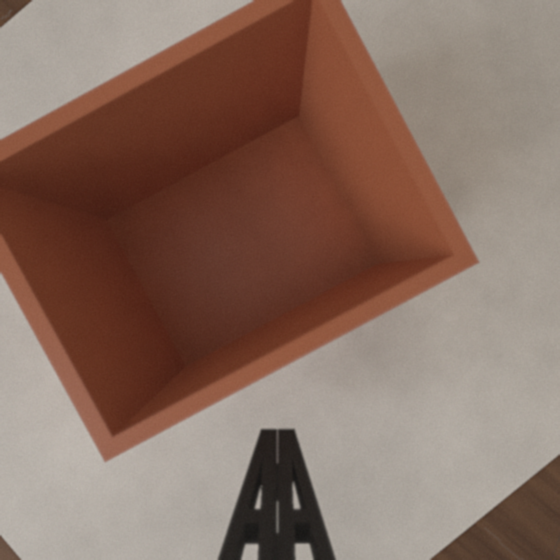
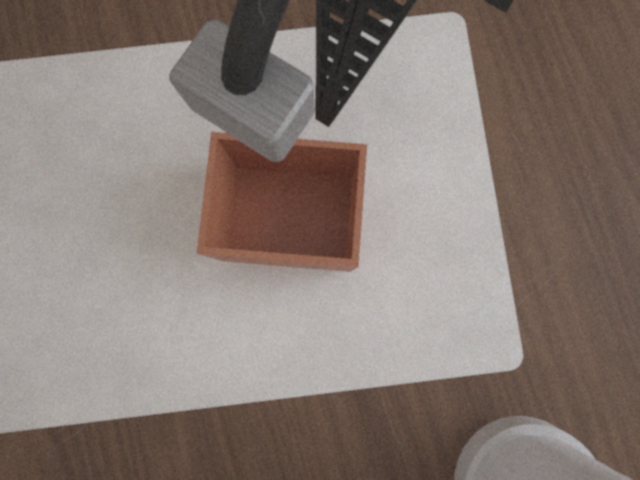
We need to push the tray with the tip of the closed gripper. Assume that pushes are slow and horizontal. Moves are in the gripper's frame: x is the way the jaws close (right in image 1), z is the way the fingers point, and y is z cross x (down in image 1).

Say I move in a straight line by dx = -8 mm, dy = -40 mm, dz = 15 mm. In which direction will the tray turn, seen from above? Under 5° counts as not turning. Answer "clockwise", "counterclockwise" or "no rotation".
no rotation

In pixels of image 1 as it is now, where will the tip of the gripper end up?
[251, 304]

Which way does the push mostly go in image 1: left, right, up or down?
up
